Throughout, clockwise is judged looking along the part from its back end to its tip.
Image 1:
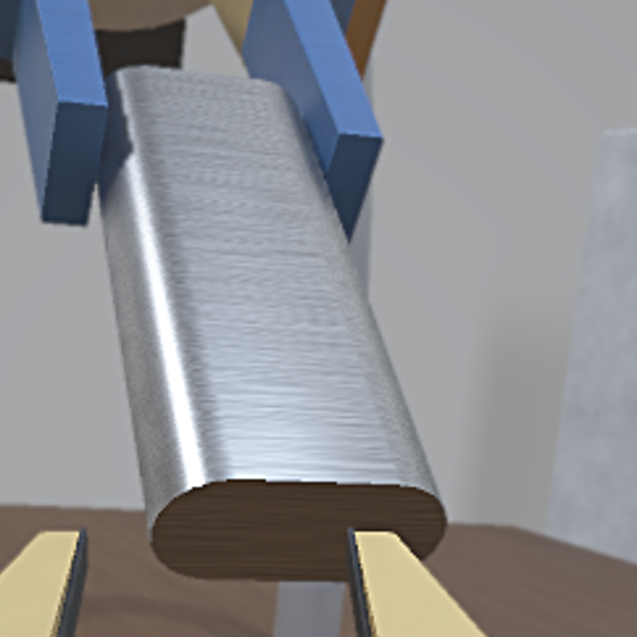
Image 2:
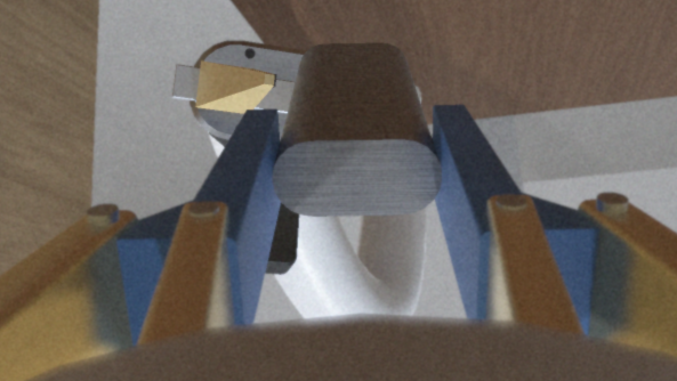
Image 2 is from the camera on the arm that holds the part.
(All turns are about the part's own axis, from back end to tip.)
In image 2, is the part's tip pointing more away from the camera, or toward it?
away
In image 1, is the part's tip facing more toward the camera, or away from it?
toward
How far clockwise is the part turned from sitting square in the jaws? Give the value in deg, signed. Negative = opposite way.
0
